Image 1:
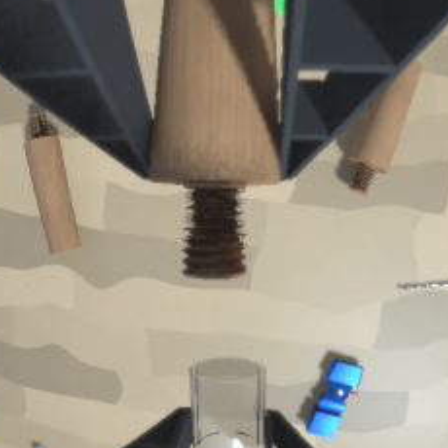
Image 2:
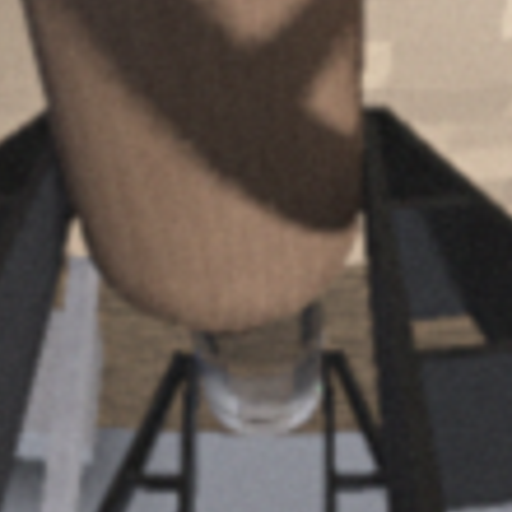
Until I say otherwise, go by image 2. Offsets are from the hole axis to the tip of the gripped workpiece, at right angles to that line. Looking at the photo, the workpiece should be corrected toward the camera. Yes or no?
No
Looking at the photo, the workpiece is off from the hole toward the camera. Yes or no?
Yes
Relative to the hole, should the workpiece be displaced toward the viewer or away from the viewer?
Away from the viewer
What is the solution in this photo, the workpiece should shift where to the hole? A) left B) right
B
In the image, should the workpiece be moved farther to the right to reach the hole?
Yes
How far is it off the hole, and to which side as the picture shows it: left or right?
3 mm to the left
